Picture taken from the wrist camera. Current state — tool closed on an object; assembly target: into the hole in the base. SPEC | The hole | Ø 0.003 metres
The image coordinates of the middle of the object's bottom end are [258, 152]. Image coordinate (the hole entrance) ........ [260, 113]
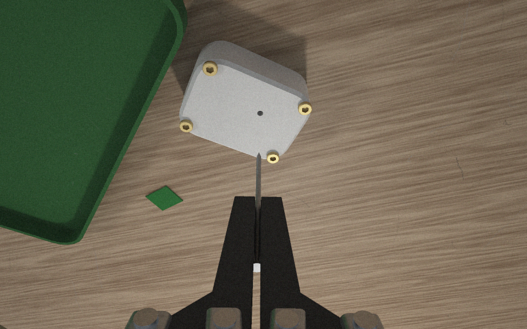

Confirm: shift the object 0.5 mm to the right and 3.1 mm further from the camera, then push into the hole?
No. Tilt the object's back end 3° further from the camera, pivoting on its tip. Then make that move, and push it straight in.
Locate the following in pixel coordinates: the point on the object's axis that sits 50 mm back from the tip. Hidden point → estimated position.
[257, 253]
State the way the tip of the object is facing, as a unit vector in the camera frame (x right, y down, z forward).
[0.00, -0.62, 0.78]
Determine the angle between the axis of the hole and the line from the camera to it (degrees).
33°
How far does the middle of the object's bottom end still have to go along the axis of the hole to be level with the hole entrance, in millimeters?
33.2 mm
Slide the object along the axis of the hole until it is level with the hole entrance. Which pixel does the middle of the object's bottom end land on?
[259, 107]
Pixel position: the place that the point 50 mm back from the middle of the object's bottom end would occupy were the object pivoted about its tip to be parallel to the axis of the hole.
[258, 258]
